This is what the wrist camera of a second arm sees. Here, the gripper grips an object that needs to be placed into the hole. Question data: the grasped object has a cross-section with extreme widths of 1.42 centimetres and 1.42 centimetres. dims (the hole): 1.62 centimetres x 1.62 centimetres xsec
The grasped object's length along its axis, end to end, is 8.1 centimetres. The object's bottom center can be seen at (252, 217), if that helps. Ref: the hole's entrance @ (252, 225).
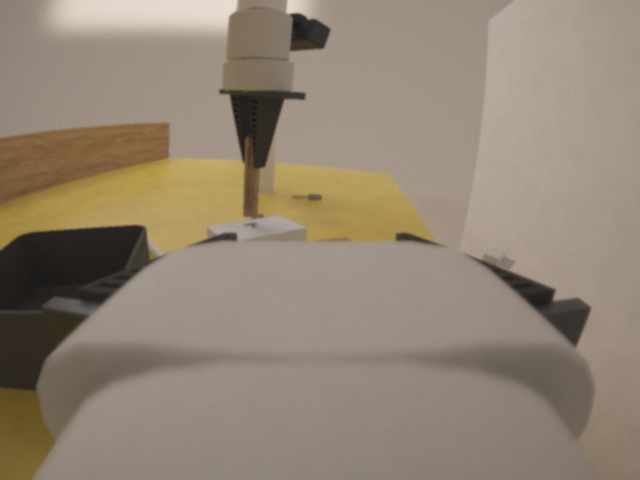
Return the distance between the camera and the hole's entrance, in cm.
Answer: 32.4 cm
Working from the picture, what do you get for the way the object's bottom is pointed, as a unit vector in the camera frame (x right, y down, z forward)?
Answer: [-0.09, 0.93, 0.35]
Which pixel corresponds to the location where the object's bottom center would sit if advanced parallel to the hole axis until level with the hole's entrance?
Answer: (252, 225)
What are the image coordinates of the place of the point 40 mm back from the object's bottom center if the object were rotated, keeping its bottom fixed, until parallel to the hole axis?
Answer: (253, 178)
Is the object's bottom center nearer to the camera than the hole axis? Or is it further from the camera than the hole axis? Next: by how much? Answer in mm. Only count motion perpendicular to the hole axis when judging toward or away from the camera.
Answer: Can't tell exactly from this view: probably between 4.0 mm nearer and 10.0 mm further. I'd look again from closer, or from another side.
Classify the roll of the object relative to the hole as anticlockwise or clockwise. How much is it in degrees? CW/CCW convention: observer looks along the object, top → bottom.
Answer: Can't tell exactly from this view: somewhere between 21° clockwise and 13° anticlockwise. I'd look again from closer, or from another side.
